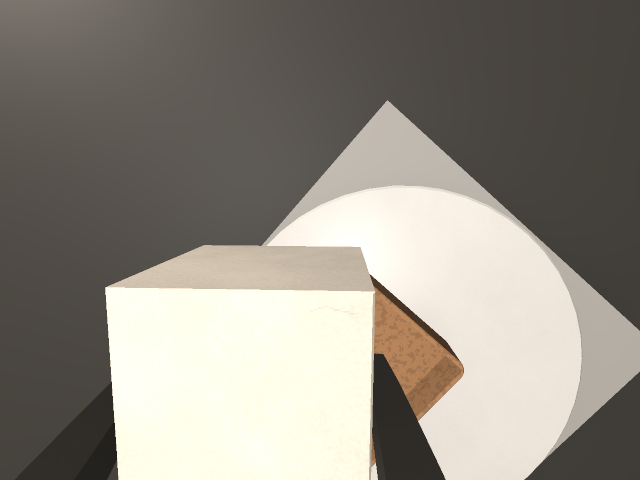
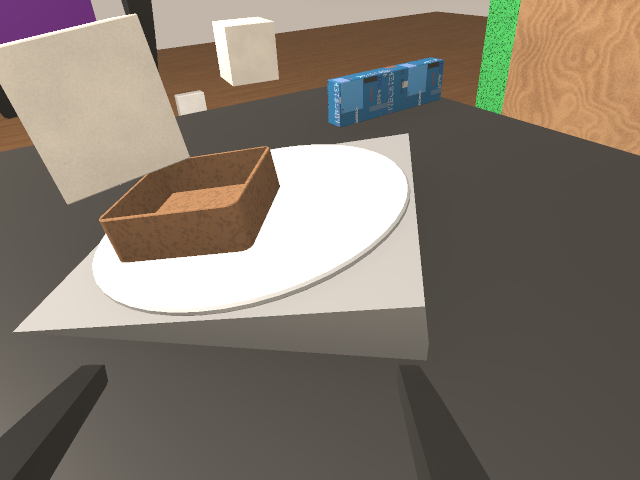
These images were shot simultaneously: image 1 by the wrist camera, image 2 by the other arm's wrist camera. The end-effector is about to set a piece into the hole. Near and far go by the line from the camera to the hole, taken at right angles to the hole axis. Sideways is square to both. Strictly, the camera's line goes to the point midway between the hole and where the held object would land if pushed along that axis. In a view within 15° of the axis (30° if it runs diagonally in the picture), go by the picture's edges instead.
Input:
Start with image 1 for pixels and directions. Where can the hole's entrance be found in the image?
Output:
[349, 375]
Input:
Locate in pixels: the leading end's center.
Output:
[282, 321]
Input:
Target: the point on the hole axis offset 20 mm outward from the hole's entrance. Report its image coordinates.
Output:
[351, 403]
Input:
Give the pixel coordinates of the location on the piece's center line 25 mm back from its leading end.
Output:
[270, 350]
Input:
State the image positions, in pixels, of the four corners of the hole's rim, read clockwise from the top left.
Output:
[343, 266], [462, 370], [355, 477], [239, 380]
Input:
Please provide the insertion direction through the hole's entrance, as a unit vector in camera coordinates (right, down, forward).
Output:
[0.04, -0.13, 0.99]
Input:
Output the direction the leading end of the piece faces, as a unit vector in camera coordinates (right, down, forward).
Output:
[0.04, -0.13, 0.99]
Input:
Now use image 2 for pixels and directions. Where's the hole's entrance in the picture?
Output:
[191, 179]
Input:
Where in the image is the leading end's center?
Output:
[119, 166]
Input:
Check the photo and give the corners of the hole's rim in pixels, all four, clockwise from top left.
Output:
[100, 219], [160, 162], [267, 146], [232, 203]
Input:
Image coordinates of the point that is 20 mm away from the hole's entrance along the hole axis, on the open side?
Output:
[175, 138]
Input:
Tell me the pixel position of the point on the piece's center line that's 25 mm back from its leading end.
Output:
[95, 114]
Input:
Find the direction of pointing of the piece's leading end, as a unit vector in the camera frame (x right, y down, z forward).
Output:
[0.20, 0.83, 0.51]
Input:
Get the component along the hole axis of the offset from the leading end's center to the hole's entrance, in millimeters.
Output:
10.3 mm
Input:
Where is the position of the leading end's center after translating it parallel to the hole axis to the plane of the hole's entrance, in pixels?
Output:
[128, 186]
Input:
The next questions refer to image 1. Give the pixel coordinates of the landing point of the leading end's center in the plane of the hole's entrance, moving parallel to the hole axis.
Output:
[286, 312]
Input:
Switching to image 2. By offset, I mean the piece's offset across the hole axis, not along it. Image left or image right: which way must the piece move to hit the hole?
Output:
Image right
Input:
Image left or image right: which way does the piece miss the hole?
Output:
Image left
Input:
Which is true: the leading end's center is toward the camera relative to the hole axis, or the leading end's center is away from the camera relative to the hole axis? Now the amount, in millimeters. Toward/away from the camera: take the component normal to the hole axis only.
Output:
away, 20.6 mm
